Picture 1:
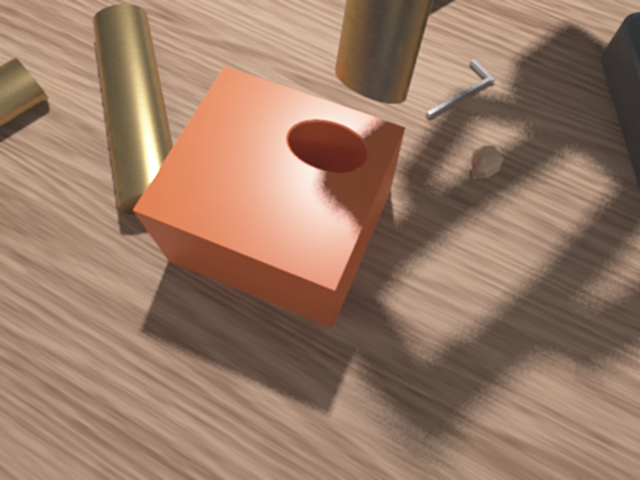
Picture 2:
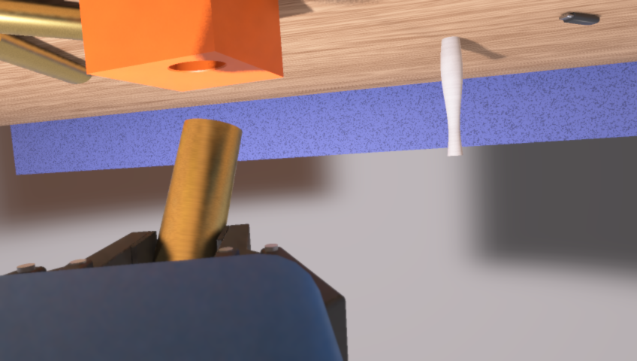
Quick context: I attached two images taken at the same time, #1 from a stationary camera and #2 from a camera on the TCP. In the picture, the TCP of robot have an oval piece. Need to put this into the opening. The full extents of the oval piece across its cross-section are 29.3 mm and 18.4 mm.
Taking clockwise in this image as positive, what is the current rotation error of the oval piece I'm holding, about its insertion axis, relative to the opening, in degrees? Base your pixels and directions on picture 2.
+27°
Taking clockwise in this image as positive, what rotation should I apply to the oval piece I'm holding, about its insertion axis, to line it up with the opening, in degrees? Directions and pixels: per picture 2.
-27°
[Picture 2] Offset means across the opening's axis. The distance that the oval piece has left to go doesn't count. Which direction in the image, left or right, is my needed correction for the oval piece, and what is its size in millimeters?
Left, 6 mm
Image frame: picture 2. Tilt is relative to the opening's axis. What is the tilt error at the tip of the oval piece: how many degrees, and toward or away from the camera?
19° away from the camera
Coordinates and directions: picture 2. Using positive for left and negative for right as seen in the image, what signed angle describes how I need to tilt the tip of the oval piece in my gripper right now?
15°
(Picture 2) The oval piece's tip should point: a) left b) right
a
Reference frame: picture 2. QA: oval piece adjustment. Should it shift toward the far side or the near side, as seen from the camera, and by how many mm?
Far side, 13 mm
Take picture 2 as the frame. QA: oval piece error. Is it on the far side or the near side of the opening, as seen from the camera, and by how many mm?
Near side, 13 mm
